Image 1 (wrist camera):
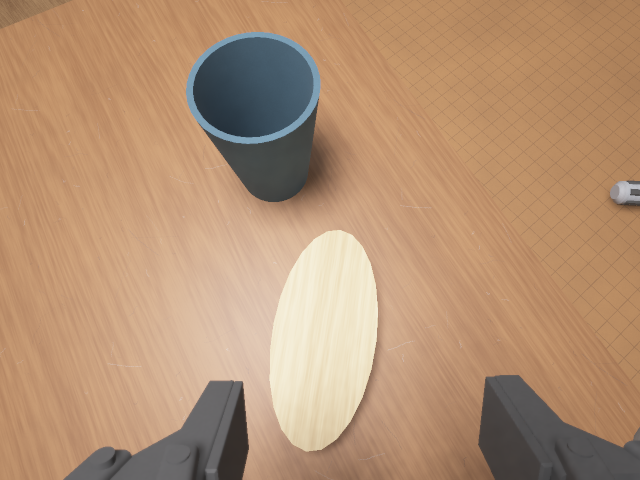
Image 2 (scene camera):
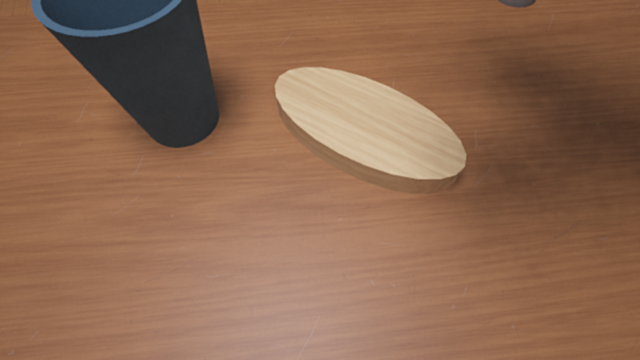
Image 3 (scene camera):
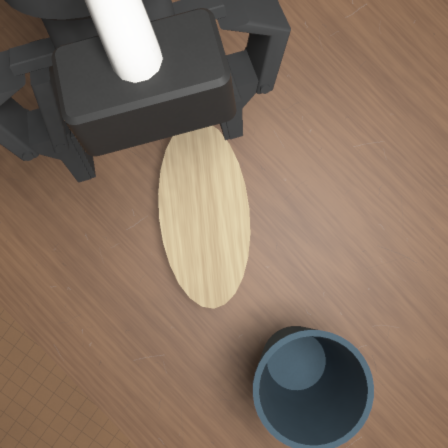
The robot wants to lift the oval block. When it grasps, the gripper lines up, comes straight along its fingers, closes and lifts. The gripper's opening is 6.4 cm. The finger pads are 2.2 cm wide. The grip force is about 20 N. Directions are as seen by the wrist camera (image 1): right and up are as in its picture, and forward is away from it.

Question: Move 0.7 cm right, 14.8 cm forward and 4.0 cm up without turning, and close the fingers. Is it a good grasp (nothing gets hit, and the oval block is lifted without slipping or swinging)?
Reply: No
